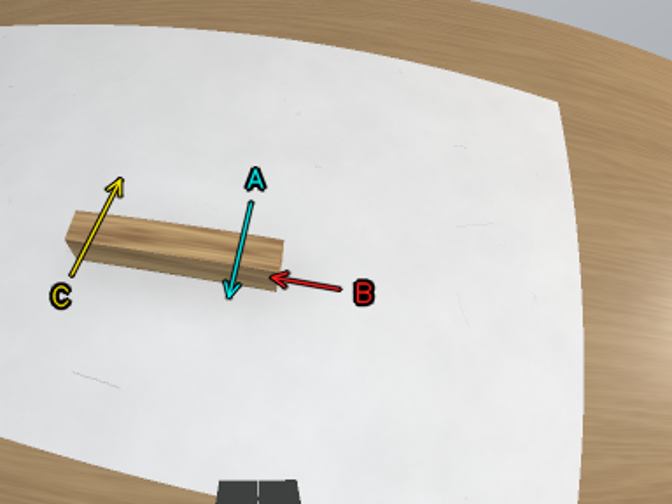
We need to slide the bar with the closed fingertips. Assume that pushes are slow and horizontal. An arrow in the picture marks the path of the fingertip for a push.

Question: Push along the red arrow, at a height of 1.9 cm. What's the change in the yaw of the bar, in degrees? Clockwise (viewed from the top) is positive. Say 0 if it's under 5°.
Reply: 0
